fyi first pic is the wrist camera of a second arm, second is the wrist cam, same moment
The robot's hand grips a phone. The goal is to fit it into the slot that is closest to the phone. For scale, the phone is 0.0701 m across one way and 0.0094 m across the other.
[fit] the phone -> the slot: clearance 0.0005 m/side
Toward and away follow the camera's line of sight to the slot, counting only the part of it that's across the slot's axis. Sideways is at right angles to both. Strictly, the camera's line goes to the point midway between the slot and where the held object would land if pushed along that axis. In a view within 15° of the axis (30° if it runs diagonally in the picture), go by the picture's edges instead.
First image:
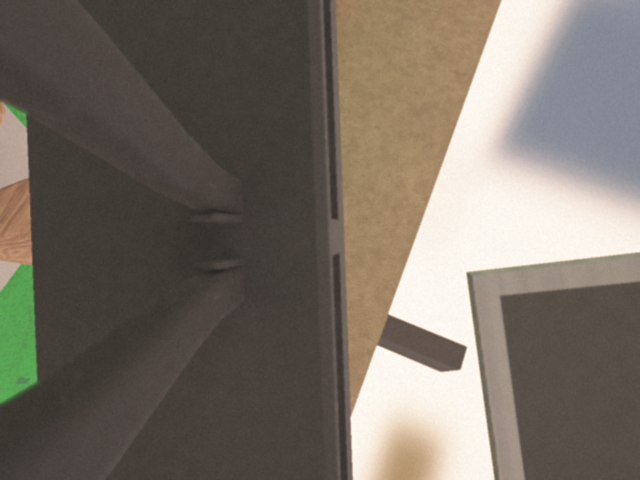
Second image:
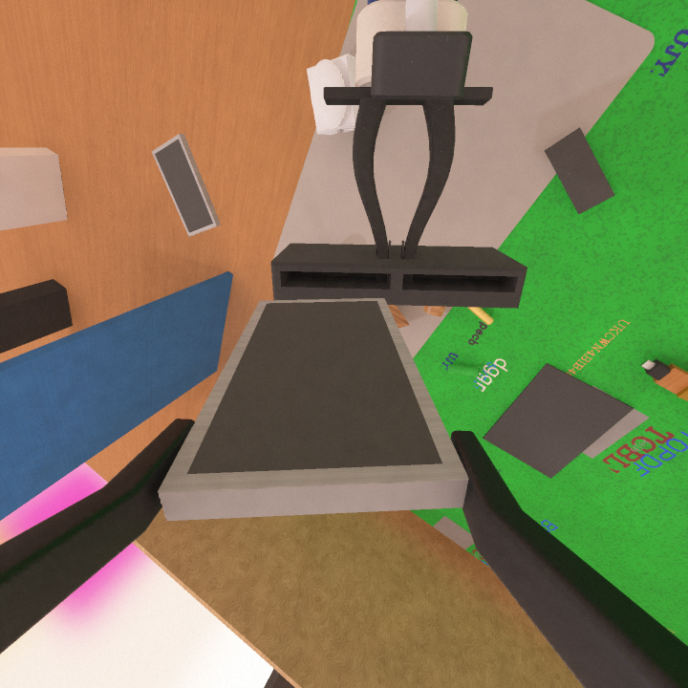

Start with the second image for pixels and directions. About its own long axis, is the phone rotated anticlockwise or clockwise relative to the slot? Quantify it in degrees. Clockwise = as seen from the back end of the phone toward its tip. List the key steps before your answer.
Across its tip, its midline runs from (260, 308) to (383, 305)
Matched to the slot, that would run from (260, 307) to (383, 306)
So it's rolled about 1° anticlockwise
Final answer: anticlockwise, 1 deg
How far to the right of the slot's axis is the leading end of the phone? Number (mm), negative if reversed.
-2.7
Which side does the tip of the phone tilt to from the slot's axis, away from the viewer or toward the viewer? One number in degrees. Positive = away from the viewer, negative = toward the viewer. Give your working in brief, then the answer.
Tip at (322, 306)
50 mm back along its center line: (321, 345)
If it were straight, that would be at (310, 346)
The difference has a component of 3.3 px toward the viewer
At about 2.01 px/mm, that's 3.3 / 2.01 = 1.6 mm
Its back end leans asin(1.6 / 50) = 2° that way, so its tip points away from the viewer
Final answer: +2
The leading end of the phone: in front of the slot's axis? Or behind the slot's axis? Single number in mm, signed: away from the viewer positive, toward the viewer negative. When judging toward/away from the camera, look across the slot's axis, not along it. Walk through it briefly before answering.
The second image: tip at (322, 306), slot at (335, 280)
The first image: tip at (489, 430), slot at (342, 414)
Let g be the gap along the axis, d the offset away from the second image's camera, and s the offset to the right in the second image
s ≈ -2.7 mm
In the second image it looks 16.4 mm out along the axis: 0.28 g + 0.96 d + 0.02 s = 16.4
In the first image it looks 32.8 mm out along the axis: 0.99 g + 0.14 d - 0.02 s = 32.8
Solving: g = 32.0 mm, d = 7.8 mm
Final answer: +7.8
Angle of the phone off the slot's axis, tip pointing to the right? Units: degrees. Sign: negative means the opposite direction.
-5
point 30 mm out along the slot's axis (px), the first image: (485, 421)
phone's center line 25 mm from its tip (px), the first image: (614, 424)
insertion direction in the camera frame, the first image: [-0.98, 0.04, 0.19]
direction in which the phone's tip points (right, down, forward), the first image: [-0.97, 0.13, 0.20]
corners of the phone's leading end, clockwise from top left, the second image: (259, 300), (384, 297), (383, 313), (261, 316)
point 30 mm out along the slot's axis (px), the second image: (331, 294)
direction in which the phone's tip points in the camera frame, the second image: [-0.05, -0.41, 0.91]
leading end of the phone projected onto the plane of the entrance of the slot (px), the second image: (328, 290)
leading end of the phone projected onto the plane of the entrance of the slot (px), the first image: (346, 423)
